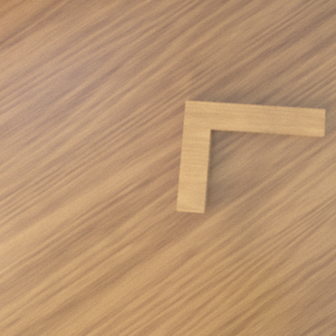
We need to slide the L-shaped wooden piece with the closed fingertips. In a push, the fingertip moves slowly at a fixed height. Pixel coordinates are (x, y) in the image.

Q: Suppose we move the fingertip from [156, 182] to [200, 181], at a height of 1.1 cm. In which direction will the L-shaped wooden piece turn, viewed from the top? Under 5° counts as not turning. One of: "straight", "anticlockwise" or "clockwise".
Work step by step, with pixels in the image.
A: In the image, it goes mostly right.
The center of mass is at [232, 137].
The push's line passes below the center of mass.
Pushing right, below the center of mass, turns it counterclockwise.
Answer: anticlockwise
